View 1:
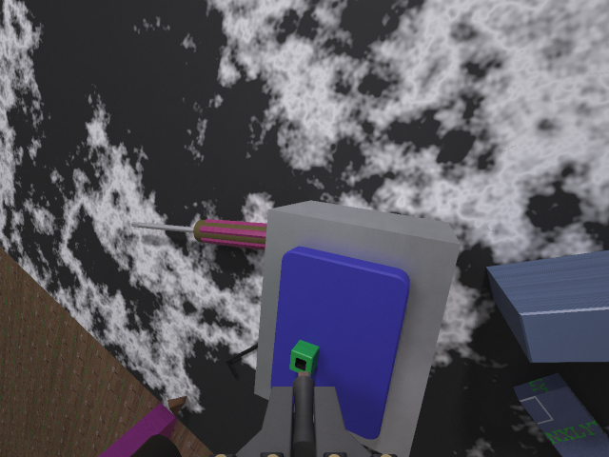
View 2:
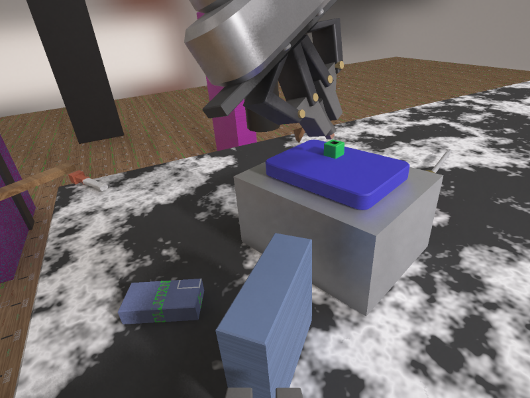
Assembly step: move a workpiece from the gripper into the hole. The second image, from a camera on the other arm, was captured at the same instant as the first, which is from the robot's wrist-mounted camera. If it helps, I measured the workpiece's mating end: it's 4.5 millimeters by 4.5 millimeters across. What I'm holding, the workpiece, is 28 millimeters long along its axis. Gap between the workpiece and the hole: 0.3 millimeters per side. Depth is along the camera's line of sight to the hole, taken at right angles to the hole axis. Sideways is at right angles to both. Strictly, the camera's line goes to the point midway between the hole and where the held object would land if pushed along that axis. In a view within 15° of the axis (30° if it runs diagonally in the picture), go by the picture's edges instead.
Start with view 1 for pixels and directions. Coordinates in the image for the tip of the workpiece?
(303, 375)

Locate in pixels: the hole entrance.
(300, 364)

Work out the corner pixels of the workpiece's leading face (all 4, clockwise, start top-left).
(298, 371), (309, 371), (309, 378), (298, 378)

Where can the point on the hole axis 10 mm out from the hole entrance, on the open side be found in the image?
(290, 379)

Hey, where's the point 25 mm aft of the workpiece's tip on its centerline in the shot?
(303, 442)

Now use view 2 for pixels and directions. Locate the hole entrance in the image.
(334, 142)

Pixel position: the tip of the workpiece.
(330, 137)

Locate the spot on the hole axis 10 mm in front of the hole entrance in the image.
(334, 128)

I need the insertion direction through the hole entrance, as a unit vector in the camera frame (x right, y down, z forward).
[0.07, 0.87, 0.50]

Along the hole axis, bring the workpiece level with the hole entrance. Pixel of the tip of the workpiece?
(330, 144)

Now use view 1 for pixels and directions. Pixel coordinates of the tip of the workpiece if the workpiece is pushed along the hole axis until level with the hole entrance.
(308, 368)

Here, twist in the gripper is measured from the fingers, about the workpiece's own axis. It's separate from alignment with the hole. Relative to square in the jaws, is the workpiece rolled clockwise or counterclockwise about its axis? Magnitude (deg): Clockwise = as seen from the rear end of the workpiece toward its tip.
Unclear from this view: somewhere between 18 degrees clockwise and 12 degrees counterclockwise. A closer look or another angle would help.

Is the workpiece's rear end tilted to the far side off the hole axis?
Yes

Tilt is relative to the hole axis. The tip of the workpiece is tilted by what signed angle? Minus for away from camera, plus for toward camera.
+3°

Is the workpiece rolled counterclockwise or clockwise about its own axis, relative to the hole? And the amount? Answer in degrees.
Hard to tell from this view: probably between 10 degrees clockwise and 19 degrees counterclockwise. I'd look again from closer, or from another side.

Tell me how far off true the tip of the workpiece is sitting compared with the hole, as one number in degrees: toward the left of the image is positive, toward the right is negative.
27°
